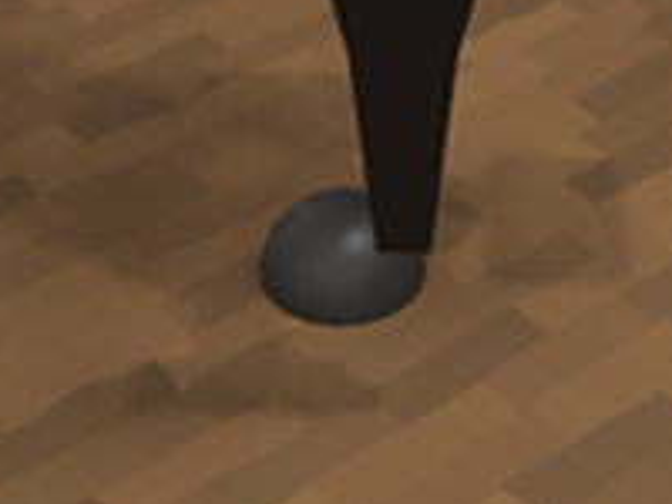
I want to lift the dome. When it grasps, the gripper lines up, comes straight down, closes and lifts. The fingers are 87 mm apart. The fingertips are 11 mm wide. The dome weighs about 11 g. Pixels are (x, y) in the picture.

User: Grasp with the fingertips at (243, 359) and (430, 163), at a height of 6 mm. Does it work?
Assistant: Yes
